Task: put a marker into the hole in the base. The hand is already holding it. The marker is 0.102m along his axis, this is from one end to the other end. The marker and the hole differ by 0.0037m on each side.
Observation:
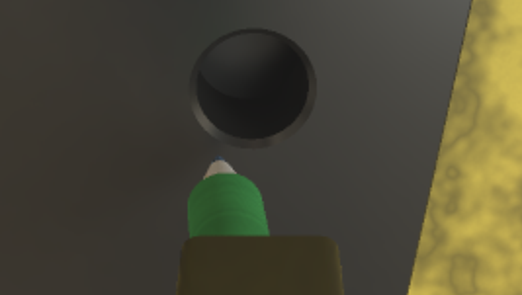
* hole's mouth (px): (252, 89)
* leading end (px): (217, 158)
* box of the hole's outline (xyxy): [196, 35, 309, 142]
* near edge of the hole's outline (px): (247, 35)
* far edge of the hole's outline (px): (257, 141)
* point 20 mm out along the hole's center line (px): (259, 133)
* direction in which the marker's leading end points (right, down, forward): [-0.09, -0.35, 0.93]
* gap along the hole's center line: 3 mm
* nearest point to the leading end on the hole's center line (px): (253, 95)
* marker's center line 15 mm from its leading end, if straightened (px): (220, 195)
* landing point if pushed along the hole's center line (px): (217, 152)
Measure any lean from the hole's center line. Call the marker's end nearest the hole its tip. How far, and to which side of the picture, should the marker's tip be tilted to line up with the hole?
1.8° to the right
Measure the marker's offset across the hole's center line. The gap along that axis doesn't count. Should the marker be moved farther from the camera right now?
No
